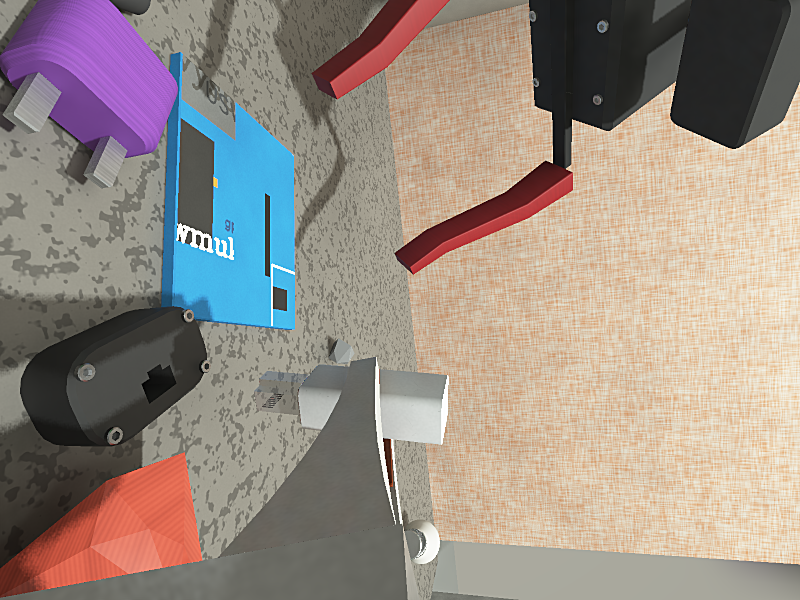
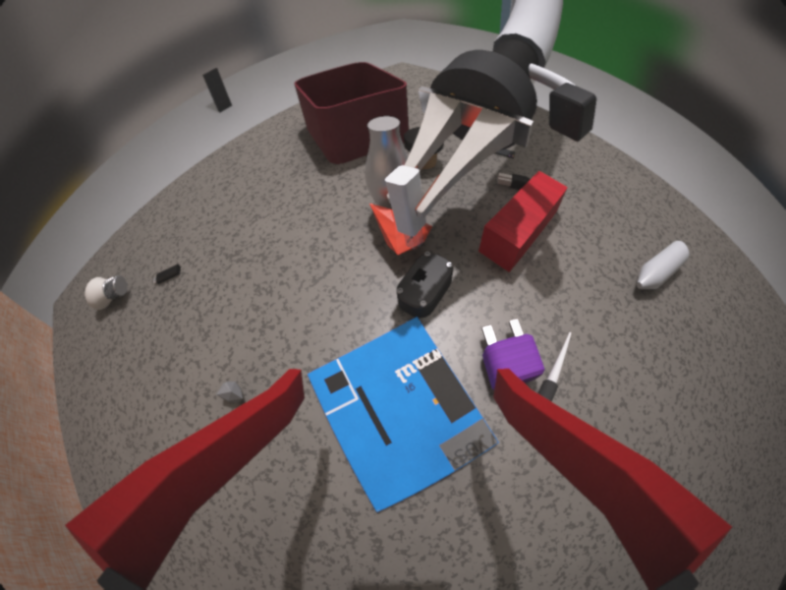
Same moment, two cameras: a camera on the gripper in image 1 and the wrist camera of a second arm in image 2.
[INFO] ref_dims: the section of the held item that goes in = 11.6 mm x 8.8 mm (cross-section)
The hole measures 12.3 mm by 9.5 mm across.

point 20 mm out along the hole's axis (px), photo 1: (211, 382)
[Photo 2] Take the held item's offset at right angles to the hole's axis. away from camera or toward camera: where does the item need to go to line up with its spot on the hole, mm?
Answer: toward camera, 2.1 mm
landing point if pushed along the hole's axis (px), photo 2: (415, 273)
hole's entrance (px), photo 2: (419, 275)
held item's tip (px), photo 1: (264, 390)
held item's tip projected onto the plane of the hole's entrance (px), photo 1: (162, 393)
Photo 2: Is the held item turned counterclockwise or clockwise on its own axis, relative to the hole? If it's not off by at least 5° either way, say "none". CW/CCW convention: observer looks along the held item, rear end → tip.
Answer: none
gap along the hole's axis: 38.1 mm
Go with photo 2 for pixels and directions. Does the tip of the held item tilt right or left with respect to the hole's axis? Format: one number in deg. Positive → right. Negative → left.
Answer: +6
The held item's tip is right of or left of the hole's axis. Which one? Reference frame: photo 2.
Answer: left
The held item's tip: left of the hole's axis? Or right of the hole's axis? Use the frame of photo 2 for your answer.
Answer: left
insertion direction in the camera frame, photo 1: [-0.97, 0.08, 0.25]
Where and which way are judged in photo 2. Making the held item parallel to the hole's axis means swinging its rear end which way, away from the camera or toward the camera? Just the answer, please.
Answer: toward
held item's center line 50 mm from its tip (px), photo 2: (403, 182)
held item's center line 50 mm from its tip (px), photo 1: (426, 406)
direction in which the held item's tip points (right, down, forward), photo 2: [0.18, 0.55, 0.82]
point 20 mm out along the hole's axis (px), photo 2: (419, 260)
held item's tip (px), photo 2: (414, 242)
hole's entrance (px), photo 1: (159, 383)
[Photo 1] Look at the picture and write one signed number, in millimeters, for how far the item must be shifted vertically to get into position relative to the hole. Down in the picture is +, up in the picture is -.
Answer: -3.1 mm
